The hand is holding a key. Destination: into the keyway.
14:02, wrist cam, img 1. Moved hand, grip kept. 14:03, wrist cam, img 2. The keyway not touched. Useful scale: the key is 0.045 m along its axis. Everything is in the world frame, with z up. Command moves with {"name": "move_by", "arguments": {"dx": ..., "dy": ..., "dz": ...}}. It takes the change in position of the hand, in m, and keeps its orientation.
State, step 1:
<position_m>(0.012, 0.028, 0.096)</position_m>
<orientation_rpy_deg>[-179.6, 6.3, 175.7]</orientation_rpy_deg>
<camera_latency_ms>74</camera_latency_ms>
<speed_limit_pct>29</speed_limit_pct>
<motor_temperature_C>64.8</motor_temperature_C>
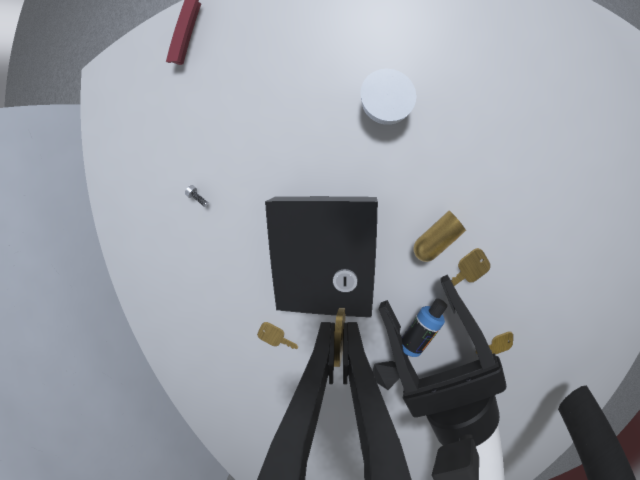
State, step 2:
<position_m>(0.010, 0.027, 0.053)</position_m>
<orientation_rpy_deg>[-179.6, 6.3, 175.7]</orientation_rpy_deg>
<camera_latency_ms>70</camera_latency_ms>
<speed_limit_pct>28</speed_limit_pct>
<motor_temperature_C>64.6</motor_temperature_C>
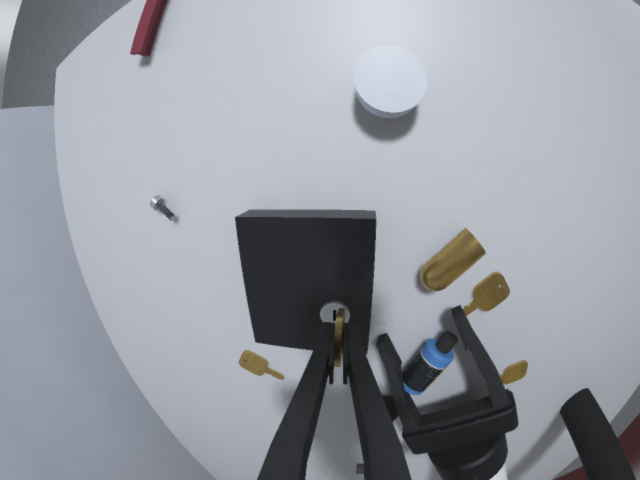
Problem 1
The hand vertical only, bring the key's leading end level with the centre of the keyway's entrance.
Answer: {"name": "move_by", "arguments": {"dx": 0.000, "dy": 0.000, "dz": -0.003}}
